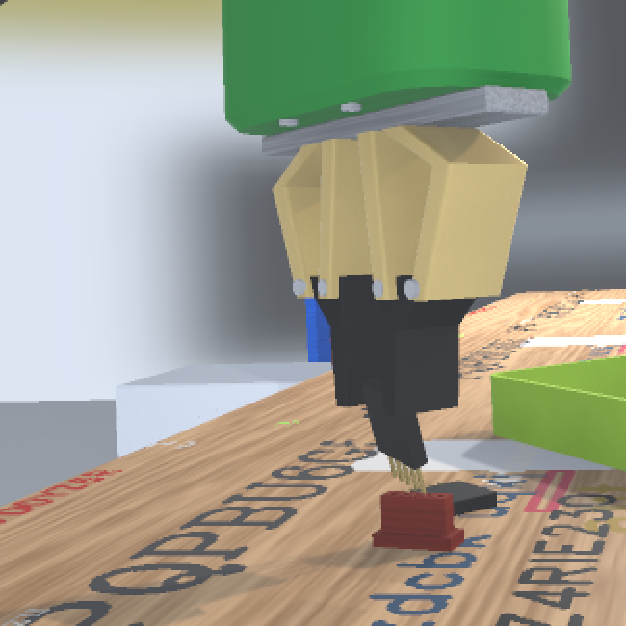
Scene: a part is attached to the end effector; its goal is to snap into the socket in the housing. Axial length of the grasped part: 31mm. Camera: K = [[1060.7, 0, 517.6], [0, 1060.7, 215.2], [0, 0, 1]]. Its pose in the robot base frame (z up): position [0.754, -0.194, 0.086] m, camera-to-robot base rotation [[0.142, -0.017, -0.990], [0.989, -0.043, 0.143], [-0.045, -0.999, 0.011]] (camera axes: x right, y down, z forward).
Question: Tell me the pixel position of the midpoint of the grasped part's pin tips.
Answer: (409, 484)
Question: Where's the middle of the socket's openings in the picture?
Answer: (416, 494)
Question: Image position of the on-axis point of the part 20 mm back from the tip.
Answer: (393, 422)
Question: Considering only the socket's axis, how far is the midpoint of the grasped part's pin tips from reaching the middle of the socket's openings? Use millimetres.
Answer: 1.6 mm
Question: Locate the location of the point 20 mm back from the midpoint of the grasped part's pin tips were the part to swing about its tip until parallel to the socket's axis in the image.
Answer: (406, 413)
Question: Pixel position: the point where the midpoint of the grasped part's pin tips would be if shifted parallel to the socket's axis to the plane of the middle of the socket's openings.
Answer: (409, 490)
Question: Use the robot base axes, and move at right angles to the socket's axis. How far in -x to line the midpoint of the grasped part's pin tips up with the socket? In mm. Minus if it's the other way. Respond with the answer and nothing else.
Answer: -5.9
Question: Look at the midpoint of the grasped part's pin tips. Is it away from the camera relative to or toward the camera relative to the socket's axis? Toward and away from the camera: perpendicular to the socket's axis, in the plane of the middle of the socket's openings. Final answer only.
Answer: away
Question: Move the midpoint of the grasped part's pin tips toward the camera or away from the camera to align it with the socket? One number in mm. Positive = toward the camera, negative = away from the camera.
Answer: 5.8
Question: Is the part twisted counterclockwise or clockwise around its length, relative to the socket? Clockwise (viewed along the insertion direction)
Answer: clockwise
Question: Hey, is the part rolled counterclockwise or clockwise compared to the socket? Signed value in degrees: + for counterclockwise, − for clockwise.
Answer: -32
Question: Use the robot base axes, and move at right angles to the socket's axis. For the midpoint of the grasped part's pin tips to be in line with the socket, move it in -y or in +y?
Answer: +y
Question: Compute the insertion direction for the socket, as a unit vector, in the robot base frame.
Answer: [0.00, 0.00, -1.00]
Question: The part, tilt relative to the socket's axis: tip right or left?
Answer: right
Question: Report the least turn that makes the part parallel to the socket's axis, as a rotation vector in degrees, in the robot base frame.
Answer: [-11, -18, 0]
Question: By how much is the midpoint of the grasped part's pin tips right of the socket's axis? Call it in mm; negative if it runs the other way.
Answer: -1.8
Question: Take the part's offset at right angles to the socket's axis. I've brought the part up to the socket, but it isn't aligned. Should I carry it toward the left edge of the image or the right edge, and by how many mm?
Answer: The right edge, 1.8 mm
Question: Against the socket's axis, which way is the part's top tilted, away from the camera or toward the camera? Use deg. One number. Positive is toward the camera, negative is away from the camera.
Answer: 18
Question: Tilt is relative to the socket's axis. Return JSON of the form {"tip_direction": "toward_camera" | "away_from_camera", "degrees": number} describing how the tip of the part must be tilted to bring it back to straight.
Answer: {"tip_direction": "toward_camera", "degrees": 18}
